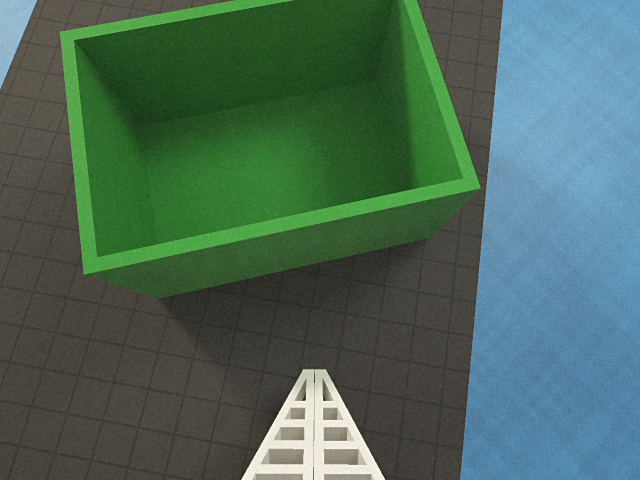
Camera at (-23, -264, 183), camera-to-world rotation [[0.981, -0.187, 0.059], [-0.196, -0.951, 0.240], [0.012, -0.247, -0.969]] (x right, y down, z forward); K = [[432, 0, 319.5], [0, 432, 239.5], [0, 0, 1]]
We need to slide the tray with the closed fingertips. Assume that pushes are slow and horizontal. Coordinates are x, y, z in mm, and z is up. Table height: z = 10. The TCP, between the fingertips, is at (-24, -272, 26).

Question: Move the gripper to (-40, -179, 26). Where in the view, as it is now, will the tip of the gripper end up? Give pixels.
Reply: (230, 141)

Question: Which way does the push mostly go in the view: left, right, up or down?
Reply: up

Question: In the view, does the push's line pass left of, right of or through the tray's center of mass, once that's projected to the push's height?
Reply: Left of it

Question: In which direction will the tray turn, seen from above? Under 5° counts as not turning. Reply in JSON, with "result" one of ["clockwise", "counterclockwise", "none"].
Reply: {"result": "clockwise"}
